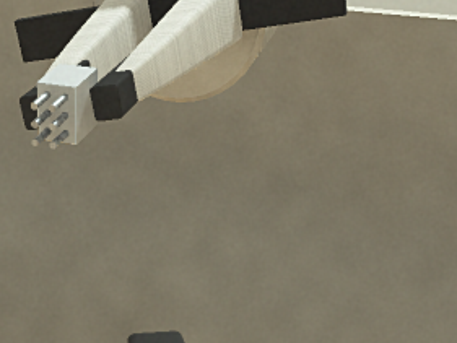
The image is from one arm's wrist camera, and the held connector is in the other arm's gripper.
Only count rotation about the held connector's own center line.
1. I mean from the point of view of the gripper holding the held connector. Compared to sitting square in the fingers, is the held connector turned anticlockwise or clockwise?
anticlockwise
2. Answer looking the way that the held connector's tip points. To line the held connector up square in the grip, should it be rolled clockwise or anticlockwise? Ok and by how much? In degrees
clockwise, 13°
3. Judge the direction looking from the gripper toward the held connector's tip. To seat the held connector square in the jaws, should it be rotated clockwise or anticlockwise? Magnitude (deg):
clockwise, 13°
